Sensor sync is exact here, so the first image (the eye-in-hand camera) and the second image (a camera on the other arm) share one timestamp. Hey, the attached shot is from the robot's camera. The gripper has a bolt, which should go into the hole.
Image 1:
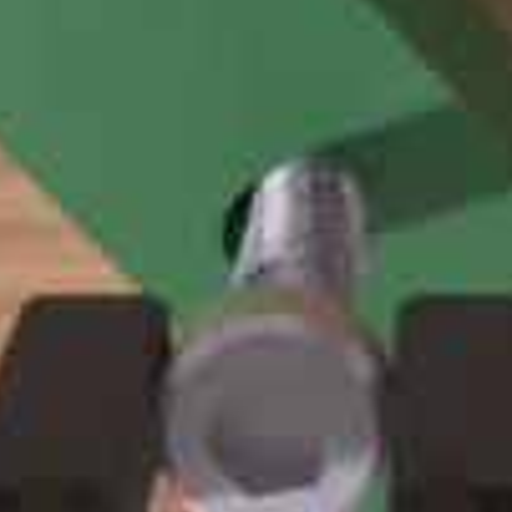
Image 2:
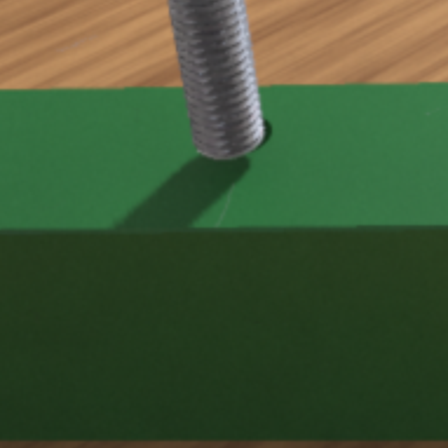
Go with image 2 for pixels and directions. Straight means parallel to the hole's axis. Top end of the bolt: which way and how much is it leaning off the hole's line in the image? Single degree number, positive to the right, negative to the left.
2°
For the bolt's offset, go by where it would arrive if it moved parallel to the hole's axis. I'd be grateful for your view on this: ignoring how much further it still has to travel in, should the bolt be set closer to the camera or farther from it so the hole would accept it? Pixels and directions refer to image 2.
farther
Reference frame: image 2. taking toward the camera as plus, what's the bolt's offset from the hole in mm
+3.5 mm
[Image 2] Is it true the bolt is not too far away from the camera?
Yes
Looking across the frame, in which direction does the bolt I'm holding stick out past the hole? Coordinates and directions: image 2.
To the left.
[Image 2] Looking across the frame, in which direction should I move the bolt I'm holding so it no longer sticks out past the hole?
To the right.
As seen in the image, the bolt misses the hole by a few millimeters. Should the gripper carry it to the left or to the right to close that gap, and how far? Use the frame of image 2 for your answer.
To the right, 0.8 mm
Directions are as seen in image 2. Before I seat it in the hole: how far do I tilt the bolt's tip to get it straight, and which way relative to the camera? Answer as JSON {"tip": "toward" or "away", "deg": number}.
{"tip": "toward", "deg": 6}
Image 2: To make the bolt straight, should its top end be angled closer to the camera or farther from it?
It should be angled farther from the camera.
